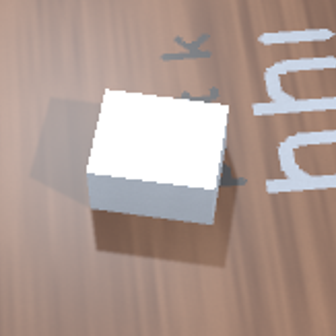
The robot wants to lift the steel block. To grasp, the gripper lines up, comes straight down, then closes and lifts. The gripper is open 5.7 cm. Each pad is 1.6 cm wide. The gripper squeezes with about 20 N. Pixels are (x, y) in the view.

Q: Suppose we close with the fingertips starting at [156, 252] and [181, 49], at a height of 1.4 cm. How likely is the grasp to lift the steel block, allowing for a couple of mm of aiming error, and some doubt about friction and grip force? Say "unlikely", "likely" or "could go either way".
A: could go either way
